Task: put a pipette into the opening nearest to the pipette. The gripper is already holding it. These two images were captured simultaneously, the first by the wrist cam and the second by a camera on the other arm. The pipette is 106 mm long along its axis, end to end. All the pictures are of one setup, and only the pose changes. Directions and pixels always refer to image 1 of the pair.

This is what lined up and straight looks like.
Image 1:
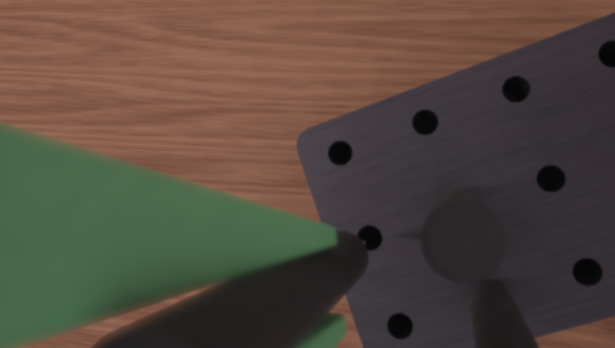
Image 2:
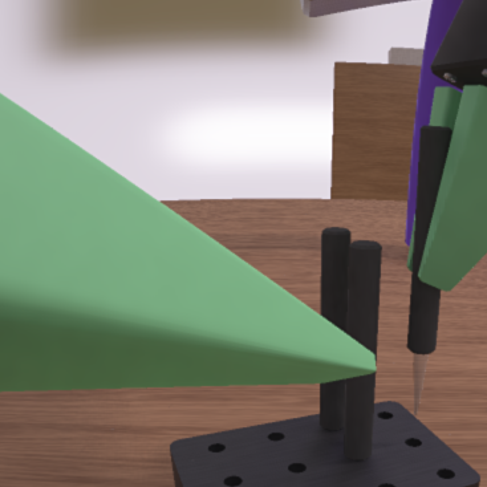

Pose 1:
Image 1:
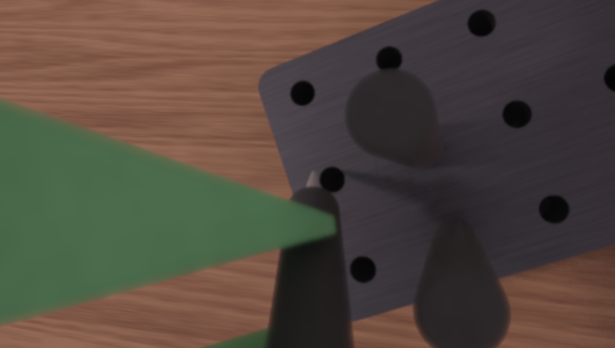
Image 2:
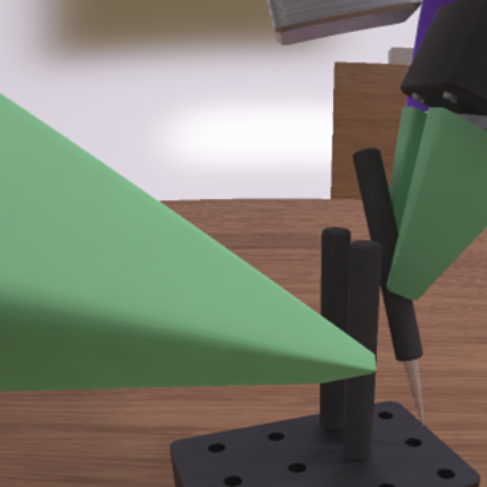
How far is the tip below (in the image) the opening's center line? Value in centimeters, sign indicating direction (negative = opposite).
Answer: -0.15
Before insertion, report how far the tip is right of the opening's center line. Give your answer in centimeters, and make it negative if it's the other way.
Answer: -0.30
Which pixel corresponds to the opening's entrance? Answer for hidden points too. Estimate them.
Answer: (332,179)
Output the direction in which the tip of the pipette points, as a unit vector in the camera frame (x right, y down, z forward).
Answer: [0.02, -0.24, 0.97]

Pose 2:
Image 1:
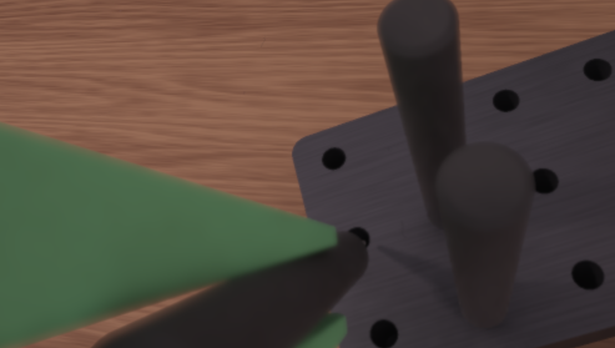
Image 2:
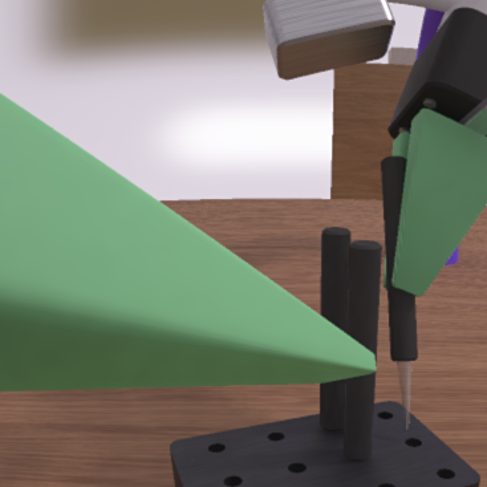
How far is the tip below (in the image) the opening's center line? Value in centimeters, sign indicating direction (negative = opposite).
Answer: 0.23
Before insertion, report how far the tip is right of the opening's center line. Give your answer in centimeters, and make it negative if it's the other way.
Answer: 0.23
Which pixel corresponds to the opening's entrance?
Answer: (357,239)
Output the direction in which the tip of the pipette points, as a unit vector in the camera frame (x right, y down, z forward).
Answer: [0.24, 0.05, 0.97]

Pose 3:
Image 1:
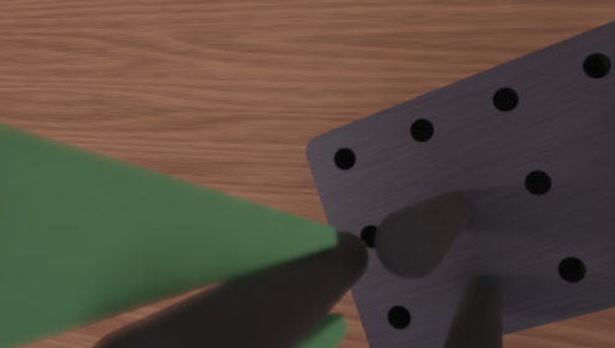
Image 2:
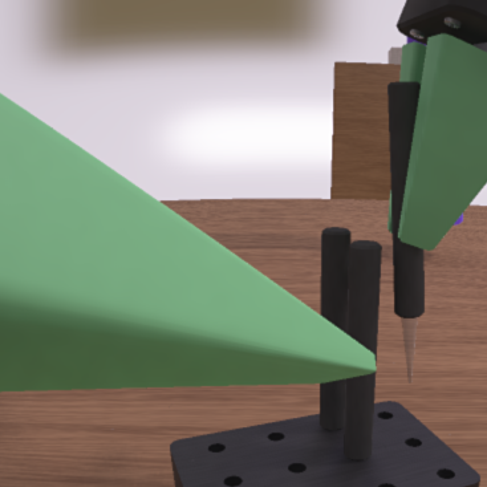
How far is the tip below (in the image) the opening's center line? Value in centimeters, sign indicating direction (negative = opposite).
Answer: -0.14
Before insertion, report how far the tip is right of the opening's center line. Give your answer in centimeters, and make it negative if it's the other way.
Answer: 0.35
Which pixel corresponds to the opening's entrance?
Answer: (371,236)
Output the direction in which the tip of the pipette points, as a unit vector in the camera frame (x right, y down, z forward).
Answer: [0.24, 0.05, 0.97]

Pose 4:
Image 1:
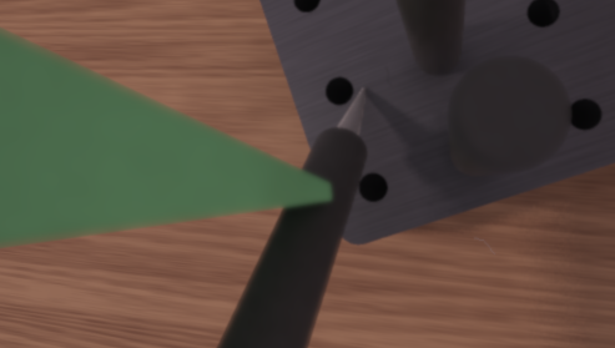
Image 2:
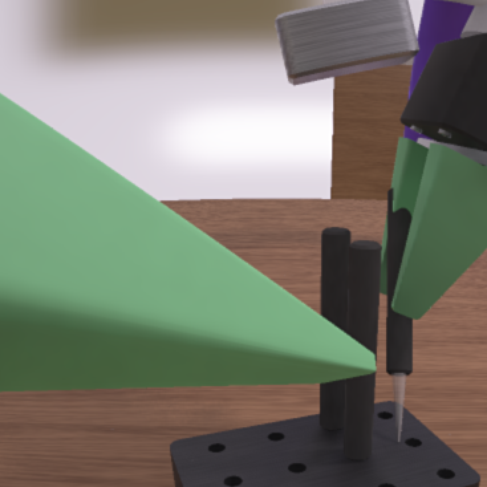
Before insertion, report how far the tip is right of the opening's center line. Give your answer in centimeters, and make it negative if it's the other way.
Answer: 0.60
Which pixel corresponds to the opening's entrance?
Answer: (339,91)
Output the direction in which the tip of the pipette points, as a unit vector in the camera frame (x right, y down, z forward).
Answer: [0.25, -0.52, 0.82]

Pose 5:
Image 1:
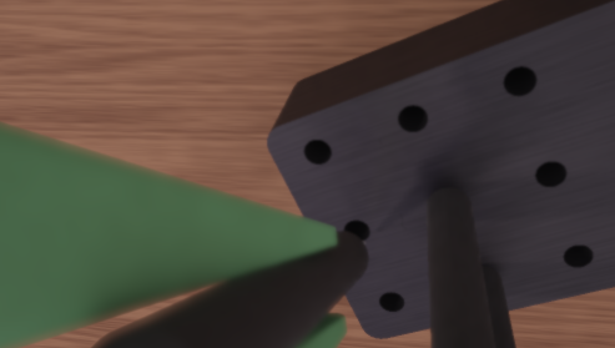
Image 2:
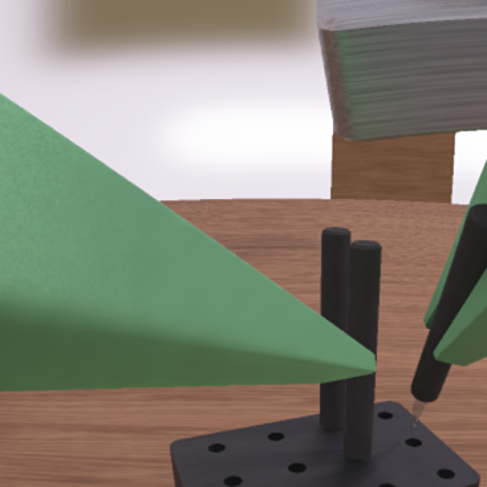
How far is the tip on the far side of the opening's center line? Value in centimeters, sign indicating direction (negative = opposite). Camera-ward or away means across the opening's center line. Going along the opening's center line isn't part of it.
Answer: -0.05
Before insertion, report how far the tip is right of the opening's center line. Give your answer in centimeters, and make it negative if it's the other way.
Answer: 0.19
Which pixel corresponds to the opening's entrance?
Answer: (356,231)
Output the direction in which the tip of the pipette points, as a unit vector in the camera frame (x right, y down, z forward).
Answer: [0.24, 0.05, 0.97]
